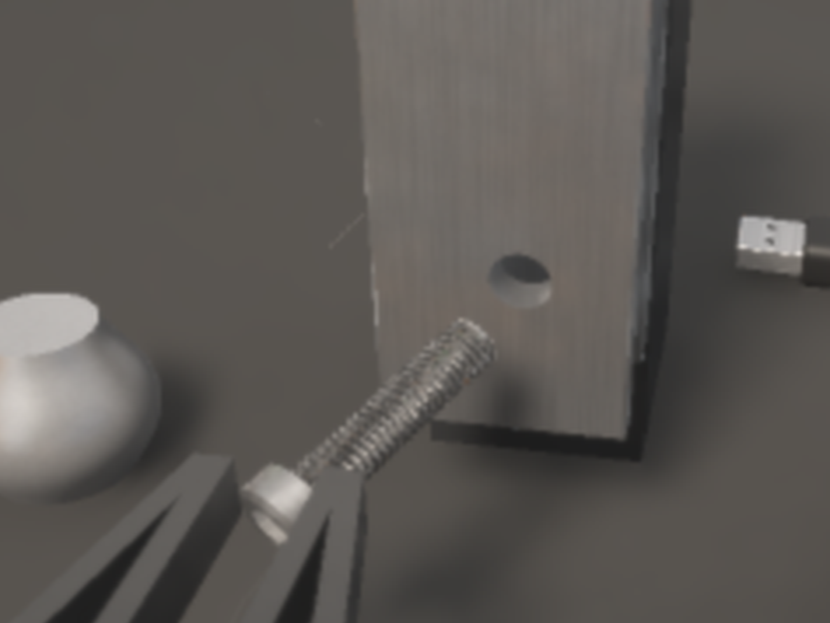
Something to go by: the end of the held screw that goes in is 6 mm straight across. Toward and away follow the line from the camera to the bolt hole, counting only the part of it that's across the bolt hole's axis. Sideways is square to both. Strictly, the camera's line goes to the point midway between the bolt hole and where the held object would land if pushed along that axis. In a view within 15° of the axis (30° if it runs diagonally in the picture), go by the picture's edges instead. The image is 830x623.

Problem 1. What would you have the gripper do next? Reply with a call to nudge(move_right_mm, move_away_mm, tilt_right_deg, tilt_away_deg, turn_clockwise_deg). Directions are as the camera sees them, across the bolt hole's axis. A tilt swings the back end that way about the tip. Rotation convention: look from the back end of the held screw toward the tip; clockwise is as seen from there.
nudge(2.1, -2.7, 22, -27, 0)
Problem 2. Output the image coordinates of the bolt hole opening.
(520, 281)
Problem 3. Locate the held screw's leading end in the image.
(475, 339)
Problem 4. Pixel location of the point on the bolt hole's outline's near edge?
(530, 257)
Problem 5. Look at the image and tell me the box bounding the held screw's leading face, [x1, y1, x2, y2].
[454, 318, 496, 360]
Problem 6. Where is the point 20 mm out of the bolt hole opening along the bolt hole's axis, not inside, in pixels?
(479, 386)
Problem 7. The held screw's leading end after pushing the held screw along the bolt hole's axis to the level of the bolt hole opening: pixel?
(494, 293)
